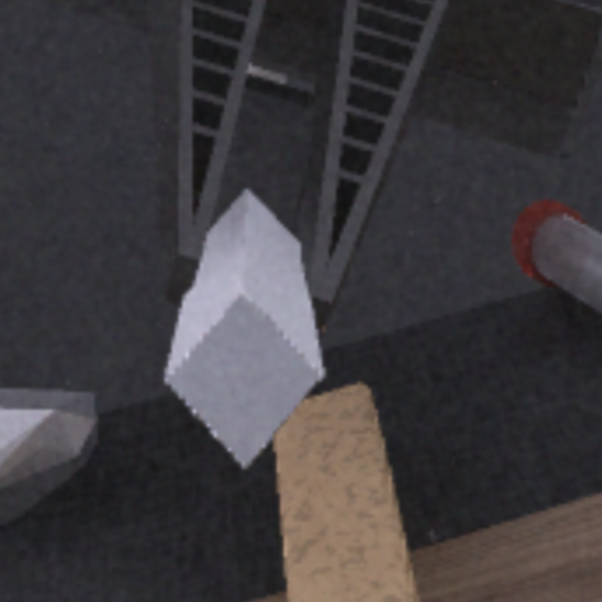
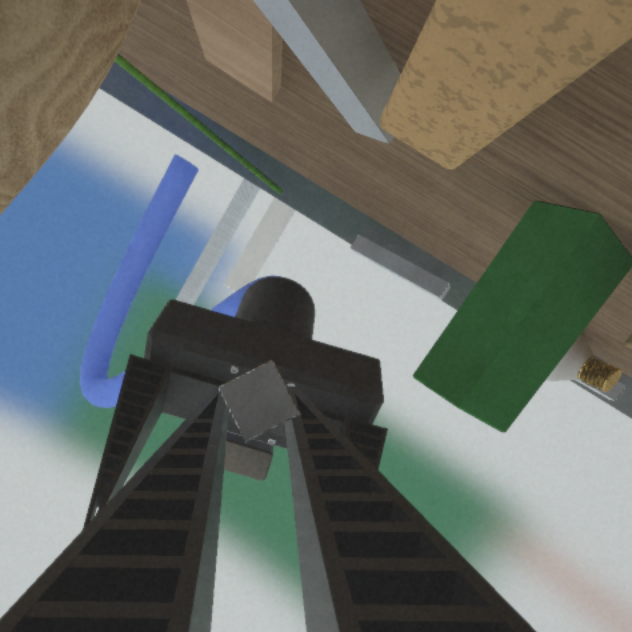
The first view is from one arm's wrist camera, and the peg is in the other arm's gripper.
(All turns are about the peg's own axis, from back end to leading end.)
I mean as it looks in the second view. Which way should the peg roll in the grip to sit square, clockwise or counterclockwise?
clockwise
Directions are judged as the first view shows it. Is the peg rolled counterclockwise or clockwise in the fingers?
clockwise
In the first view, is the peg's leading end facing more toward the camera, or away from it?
toward
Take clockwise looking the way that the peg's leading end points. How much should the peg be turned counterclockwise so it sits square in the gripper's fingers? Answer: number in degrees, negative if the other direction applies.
-27.3
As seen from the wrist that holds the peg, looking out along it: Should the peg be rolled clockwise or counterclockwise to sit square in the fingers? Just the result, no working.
clockwise
